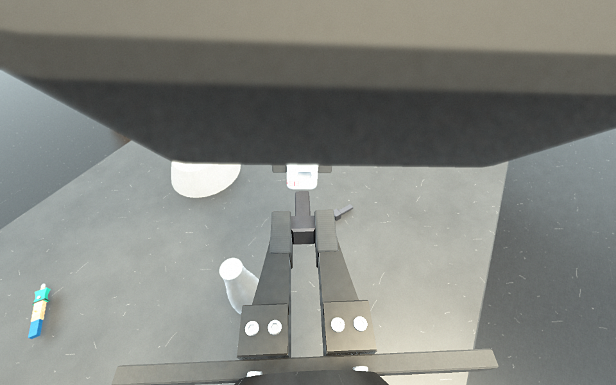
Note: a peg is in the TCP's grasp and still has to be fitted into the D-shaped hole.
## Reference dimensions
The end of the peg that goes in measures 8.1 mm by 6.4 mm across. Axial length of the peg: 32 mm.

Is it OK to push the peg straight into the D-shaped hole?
No. Roll the peg 3° clockwise, as seen from its rear end. Move the peg 2 mm right. Then push it straight in.
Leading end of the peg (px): (302, 194)
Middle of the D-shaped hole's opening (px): (304, 175)
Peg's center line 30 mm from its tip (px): (303, 235)
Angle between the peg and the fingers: 11°
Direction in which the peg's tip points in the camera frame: [-0.04, -0.65, 0.76]
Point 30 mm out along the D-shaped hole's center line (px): (306, 209)
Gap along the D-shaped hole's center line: 18 mm
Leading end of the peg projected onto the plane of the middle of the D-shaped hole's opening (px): (301, 175)
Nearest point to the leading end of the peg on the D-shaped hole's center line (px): (305, 194)
